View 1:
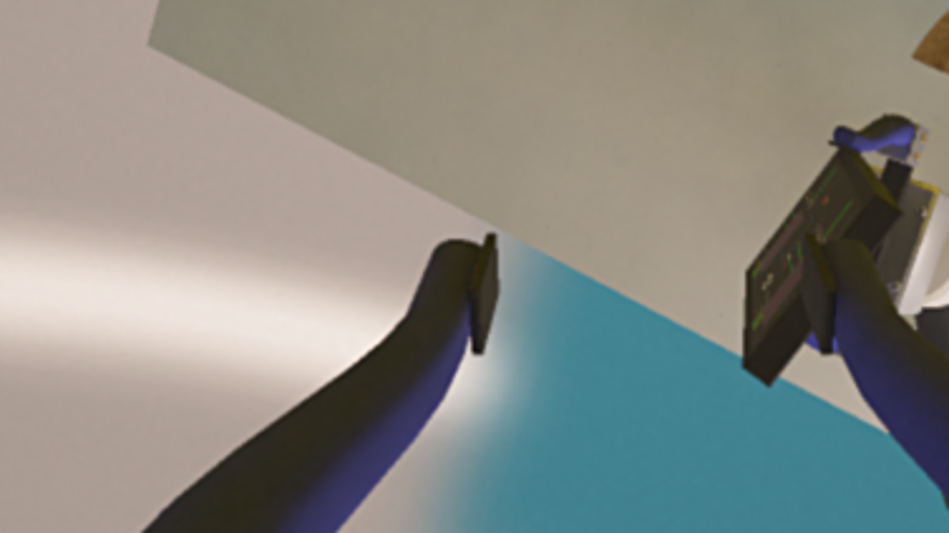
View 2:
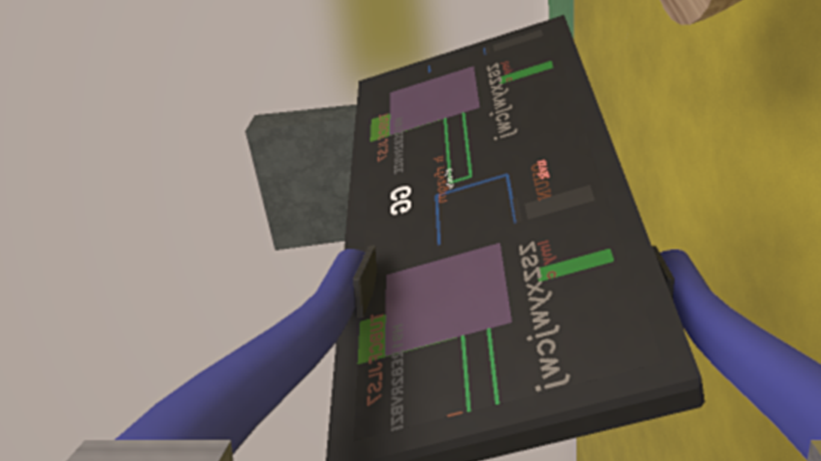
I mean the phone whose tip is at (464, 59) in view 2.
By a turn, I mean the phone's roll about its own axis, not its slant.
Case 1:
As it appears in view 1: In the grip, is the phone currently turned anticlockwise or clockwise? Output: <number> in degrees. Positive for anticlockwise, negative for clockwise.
-16

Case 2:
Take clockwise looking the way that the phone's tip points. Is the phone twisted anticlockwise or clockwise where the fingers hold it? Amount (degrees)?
16° anticlockwise

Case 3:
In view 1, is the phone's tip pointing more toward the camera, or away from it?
toward

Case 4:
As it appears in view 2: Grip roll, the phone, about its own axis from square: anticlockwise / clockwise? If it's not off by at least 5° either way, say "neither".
anticlockwise
